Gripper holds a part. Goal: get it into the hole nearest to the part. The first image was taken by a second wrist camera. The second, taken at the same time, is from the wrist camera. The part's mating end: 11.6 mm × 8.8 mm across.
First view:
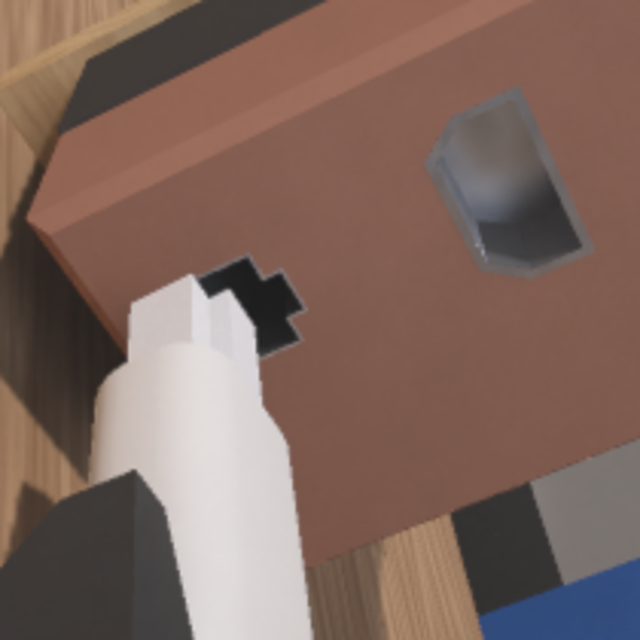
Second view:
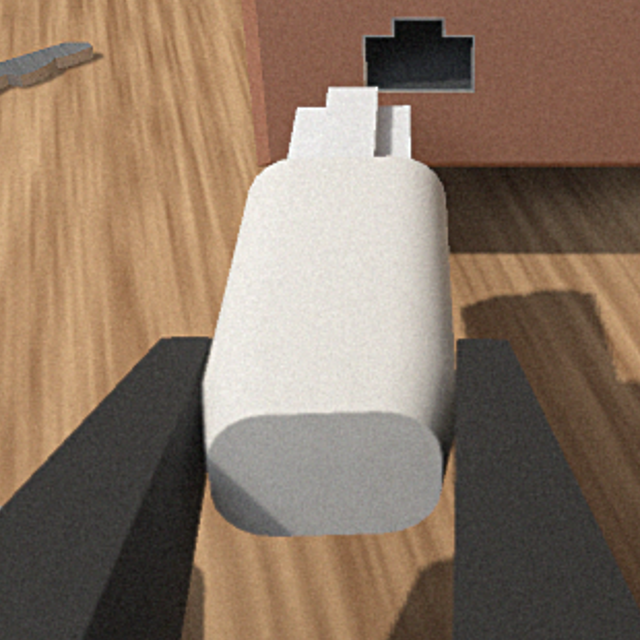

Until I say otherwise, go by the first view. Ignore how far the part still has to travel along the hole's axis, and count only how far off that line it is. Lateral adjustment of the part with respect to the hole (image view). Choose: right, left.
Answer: Right

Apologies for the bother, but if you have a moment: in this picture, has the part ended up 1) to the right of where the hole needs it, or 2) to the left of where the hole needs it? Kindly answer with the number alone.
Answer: 2

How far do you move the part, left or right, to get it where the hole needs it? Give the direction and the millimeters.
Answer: 5.3 mm right

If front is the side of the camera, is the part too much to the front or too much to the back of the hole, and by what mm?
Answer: Too much to the front, 4.1 mm.

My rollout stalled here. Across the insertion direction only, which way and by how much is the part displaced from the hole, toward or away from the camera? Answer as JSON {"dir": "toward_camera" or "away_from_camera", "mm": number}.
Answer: {"dir": "toward_camera", "mm": 4.1}

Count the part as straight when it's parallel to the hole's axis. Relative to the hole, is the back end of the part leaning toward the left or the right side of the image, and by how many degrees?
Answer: Toward the right side, 5 degrees
